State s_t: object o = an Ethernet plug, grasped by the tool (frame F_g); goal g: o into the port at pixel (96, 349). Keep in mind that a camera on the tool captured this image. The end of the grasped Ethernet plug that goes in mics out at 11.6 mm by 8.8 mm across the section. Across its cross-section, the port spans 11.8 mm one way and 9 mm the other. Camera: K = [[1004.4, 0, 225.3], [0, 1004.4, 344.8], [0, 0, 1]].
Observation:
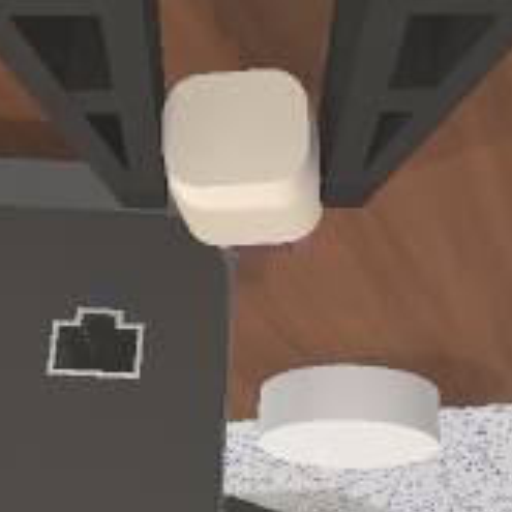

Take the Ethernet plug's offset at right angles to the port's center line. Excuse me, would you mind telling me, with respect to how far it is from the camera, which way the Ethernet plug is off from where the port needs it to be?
Too far from the camera
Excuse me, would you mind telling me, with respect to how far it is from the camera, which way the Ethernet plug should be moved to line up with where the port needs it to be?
Nearer the camera
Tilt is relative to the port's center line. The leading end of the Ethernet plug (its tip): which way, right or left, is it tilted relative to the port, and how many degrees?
Right, 9°
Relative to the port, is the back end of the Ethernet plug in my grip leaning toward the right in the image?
No
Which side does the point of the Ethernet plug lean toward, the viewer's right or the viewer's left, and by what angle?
The viewer's right, 9°
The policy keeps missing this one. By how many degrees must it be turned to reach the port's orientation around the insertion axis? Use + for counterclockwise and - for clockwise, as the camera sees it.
-4°
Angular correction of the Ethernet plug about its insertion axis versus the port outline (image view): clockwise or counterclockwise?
clockwise
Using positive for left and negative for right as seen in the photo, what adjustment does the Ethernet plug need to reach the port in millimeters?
+25.3 mm
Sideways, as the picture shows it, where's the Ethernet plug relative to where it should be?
Too far right
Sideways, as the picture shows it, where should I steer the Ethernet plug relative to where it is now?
Further left
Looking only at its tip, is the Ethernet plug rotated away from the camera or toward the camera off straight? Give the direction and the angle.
Away from the camera, 7°
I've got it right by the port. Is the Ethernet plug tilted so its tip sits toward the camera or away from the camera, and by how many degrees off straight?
Tip away from the camera, 7°
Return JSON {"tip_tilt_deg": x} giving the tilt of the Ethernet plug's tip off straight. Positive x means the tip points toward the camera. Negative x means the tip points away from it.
{"tip_tilt_deg": -7}
